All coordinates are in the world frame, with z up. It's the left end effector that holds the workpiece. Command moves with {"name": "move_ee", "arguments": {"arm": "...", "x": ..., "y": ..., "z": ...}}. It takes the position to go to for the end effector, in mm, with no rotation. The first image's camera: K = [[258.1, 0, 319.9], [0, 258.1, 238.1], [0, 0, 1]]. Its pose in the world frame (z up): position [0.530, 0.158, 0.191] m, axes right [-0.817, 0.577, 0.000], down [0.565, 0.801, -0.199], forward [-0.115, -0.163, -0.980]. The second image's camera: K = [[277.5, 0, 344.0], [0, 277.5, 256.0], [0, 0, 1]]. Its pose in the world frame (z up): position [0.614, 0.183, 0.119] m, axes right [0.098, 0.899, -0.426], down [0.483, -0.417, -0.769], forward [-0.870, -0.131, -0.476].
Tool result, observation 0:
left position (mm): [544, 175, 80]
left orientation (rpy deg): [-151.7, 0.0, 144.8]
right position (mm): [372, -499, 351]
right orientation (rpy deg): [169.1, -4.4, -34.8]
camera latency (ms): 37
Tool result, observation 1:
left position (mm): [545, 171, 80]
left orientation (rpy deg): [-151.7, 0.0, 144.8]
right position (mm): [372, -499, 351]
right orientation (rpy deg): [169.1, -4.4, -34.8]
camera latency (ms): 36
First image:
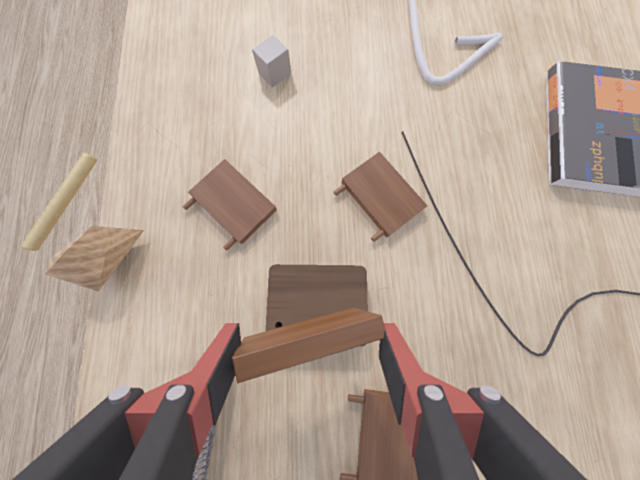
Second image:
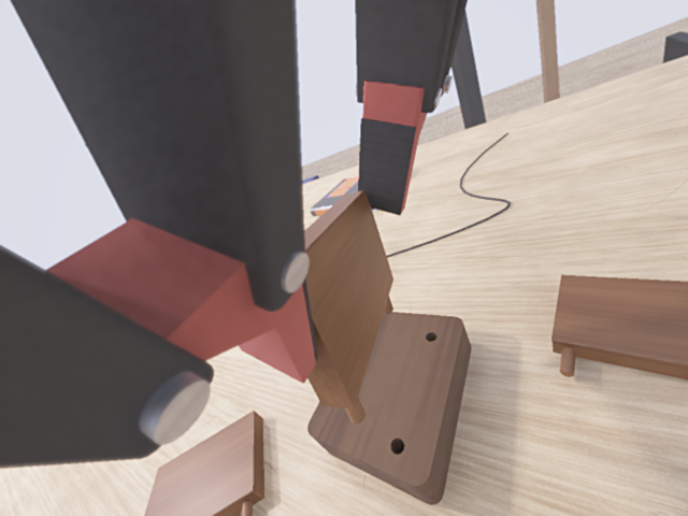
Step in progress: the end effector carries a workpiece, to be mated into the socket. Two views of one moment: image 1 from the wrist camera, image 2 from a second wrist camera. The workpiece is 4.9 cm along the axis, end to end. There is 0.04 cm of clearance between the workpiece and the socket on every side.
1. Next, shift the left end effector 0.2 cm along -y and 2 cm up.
{"name": "move_ee", "arguments": {"arm": "left", "x": 545, "y": 169, "z": 100}}
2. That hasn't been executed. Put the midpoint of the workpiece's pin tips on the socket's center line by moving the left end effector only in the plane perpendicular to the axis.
{"name": "move_ee", "arguments": {"arm": "left", "x": 541, "y": 177, "z": 80}}
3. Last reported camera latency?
36 ms
